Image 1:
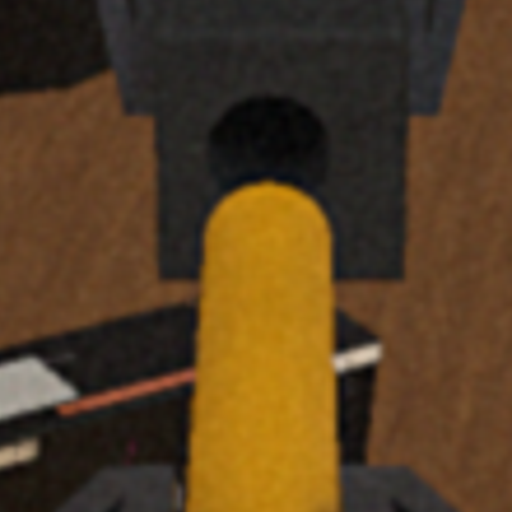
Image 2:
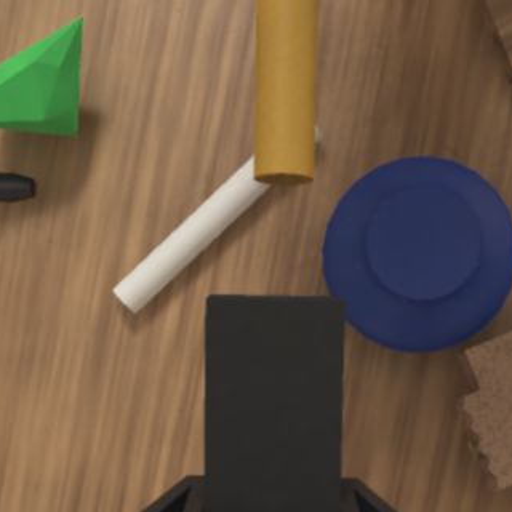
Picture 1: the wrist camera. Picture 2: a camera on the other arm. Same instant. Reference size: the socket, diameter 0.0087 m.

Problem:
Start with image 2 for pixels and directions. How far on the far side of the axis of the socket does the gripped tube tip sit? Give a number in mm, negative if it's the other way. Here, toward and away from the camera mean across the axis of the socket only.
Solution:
-0.1

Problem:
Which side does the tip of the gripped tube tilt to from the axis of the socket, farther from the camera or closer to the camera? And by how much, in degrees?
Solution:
0 deg

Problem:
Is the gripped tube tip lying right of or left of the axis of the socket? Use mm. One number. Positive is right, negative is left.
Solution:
0.0

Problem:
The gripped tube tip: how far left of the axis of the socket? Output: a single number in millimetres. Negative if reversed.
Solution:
0.0
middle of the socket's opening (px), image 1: [268, 153]
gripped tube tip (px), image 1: [267, 242]
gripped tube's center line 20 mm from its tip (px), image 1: [265, 377]
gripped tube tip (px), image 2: [283, 179]
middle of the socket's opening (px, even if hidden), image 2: [281, 300]
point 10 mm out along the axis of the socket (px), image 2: [283, 225]
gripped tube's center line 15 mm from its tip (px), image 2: [286, 63]
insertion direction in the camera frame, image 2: [-0.02, 1.00, 0.10]
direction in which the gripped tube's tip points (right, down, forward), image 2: [-0.02, 1.00, 0.10]
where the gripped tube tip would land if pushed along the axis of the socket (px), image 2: [281, 300]
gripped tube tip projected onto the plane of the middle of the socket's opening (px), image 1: [268, 152]

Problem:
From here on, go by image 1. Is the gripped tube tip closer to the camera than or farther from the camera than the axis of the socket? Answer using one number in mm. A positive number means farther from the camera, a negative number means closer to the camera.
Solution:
-0.1

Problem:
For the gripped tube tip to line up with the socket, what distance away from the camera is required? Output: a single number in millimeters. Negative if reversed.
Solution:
0.1
